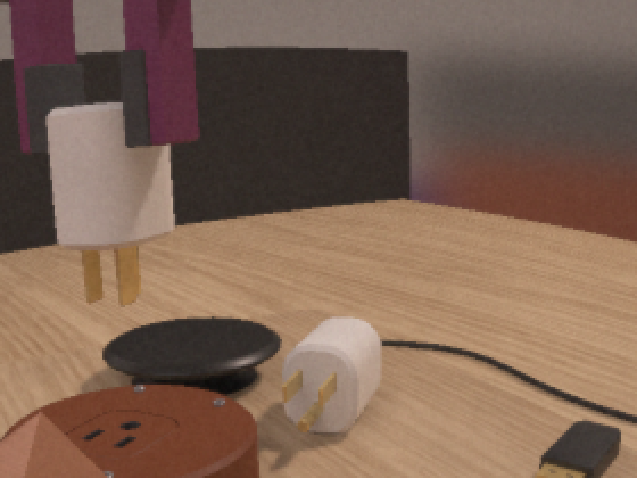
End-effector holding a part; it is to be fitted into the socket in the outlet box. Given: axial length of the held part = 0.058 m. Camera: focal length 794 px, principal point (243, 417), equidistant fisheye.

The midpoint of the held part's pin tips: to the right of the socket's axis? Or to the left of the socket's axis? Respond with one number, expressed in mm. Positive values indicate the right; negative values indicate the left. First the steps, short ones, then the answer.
Tip at (122, 298), socket at (118, 432)
Gap along the axis ≈ 41.8 mm
Pushed straight in, it lands at (135, 426)
Its miss has a component of 16.9 px to the right
Scale that way ≈ 3.16 px/mm
Offset = 16.9 / 3.16 = 5.3 mm
=> 5.3

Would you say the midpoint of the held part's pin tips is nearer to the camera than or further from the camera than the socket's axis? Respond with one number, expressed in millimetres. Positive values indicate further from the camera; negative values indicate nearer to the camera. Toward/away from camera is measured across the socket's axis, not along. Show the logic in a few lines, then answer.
Tip at (122, 298), socket at (118, 432)
Gap along the axis ≈ 41.8 mm
Pushed straight in, it lands at (135, 426)
Its miss has a component of 3.6 px further from the camera
Scale that way ≈ 1.23 px/mm
Offset = 3.6 / 1.23 = 2.9 mm
=> 2.9

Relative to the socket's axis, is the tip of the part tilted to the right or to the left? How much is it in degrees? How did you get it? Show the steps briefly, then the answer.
Tip at (122, 298)
50 mm back along its center line: (108, 131)
If it were straight, that would be at (107, 131)
The difference has a component of 0.5 px to the right
At about 3.48 px/mm, that's 0.5 / 3.48 = 0.1 mm
Its tail end leans asin(0.1 / 50) = 0° that way
=> 0°
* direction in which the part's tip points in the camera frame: [0.05, 0.93, 0.37]
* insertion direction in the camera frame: [0.05, 0.92, 0.38]
